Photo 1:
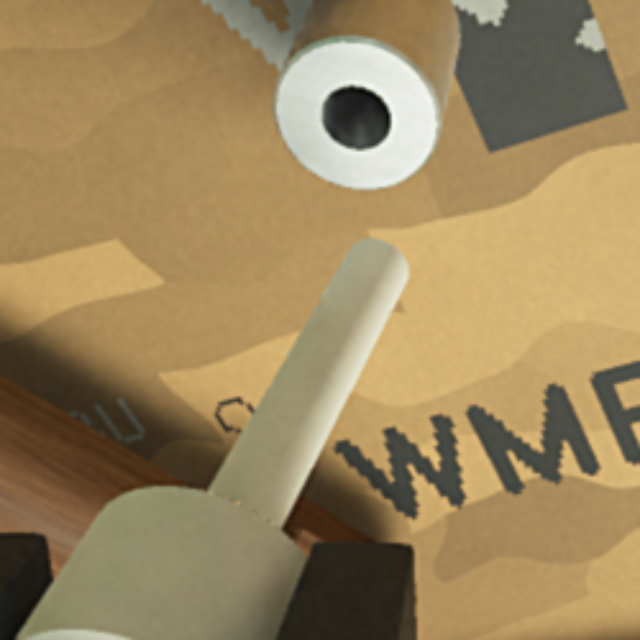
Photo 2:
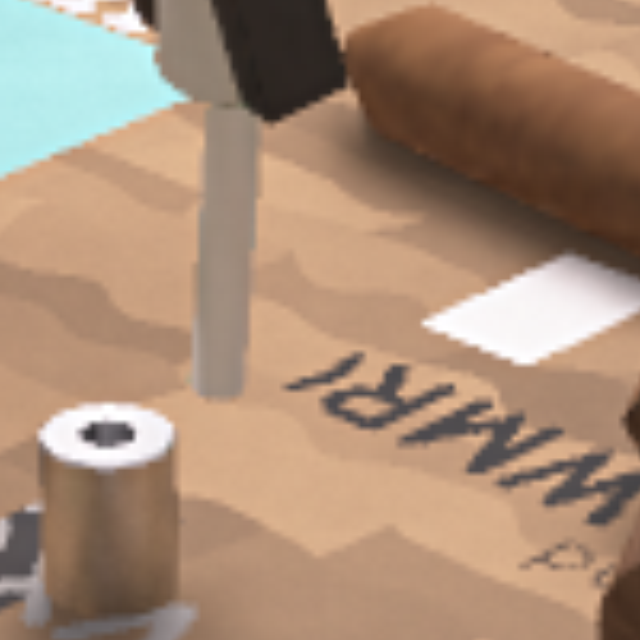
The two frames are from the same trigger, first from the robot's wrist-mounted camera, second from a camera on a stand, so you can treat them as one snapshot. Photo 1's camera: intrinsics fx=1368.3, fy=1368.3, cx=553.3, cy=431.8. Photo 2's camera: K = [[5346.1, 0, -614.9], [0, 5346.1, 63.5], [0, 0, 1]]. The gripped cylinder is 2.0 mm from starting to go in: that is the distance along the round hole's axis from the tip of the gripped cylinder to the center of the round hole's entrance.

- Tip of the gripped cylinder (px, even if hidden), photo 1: (378, 263)
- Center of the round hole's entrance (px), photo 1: (356, 118)
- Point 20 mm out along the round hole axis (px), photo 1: (315, 246)
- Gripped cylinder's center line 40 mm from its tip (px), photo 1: (203, 584)
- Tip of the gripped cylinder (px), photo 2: (217, 387)
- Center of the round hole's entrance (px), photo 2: (107, 433)
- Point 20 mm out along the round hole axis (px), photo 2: (102, 258)
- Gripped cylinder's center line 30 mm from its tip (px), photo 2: (232, 143)
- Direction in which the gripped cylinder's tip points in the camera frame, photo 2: [0.03, 0.85, 0.52]
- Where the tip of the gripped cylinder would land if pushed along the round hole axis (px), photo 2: (217, 404)
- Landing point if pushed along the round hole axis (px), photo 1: (381, 251)
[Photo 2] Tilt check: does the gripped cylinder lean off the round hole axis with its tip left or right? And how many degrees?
Left, 4 degrees
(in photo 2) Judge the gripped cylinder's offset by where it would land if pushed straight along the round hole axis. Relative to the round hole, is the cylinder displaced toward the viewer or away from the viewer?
Away from the viewer
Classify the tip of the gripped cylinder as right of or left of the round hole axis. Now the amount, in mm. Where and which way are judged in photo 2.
Right, 11.4 mm
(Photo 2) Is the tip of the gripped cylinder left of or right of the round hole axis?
Right
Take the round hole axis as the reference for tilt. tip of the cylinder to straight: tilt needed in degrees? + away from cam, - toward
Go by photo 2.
-8°
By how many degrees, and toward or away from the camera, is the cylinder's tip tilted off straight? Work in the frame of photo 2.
8 degrees, away from the camera.
